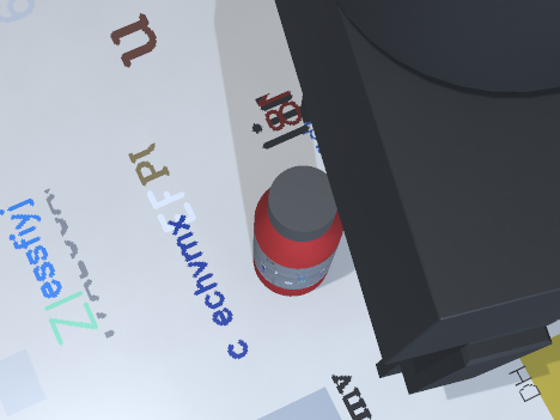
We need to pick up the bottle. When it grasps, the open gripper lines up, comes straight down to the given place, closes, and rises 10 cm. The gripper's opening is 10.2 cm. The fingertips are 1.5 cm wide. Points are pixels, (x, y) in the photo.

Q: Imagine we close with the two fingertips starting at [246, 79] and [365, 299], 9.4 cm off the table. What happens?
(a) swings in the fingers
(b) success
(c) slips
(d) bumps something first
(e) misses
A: e
